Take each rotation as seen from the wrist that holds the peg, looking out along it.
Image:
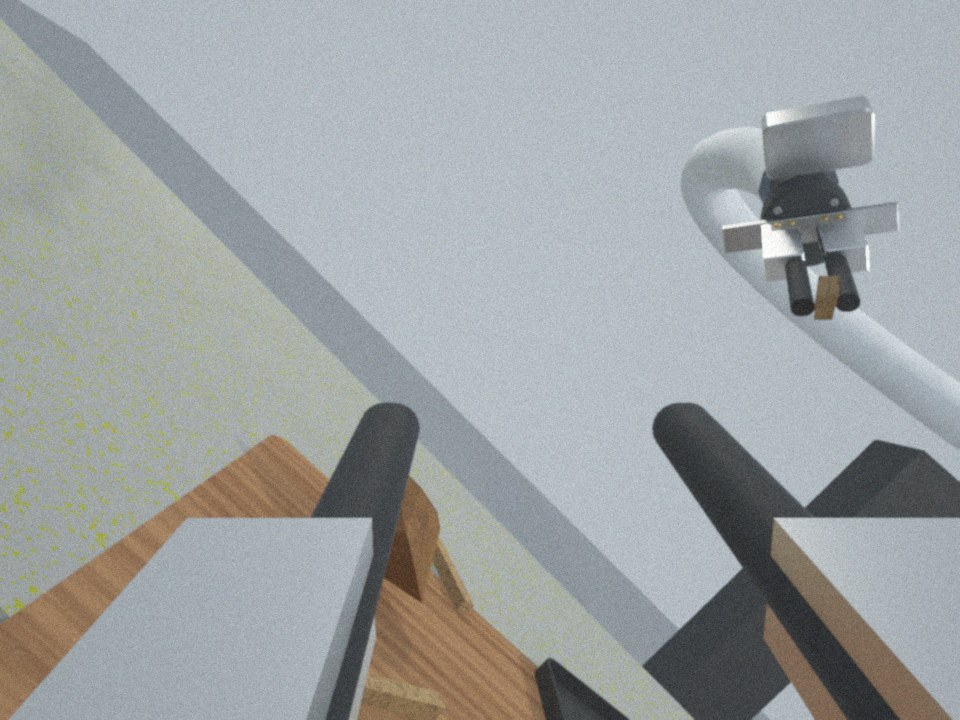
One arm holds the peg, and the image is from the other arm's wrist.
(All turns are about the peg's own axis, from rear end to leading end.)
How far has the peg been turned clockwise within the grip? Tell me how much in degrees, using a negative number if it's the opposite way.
-7

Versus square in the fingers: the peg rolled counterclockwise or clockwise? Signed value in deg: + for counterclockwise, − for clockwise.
7
